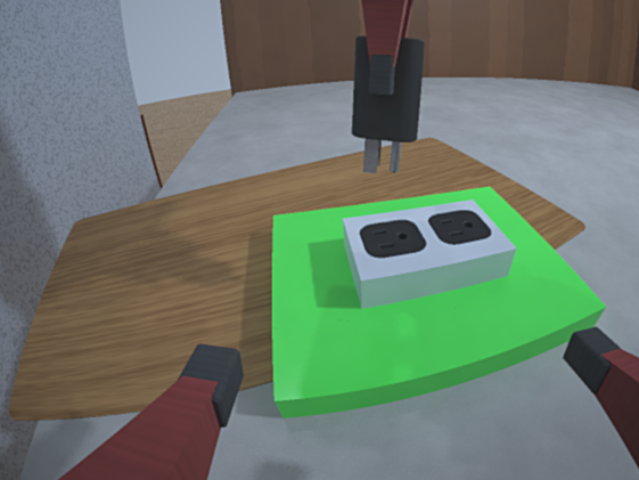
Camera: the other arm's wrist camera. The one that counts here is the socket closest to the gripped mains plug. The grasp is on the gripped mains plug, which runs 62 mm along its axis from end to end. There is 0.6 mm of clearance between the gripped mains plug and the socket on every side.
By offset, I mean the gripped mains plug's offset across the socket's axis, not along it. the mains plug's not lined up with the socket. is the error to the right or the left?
to the left
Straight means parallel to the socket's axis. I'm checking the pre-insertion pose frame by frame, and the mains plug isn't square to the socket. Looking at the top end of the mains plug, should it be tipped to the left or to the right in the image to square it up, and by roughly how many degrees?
To the left, about 4.1°
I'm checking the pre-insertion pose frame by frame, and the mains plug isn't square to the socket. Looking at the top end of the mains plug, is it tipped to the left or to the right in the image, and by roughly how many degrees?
To the right, about 4.1°
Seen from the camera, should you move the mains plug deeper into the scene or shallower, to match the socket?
Deeper
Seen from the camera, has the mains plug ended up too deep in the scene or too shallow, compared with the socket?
Too shallow
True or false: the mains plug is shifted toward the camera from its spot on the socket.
True
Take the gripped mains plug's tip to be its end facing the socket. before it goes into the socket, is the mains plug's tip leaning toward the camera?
yes
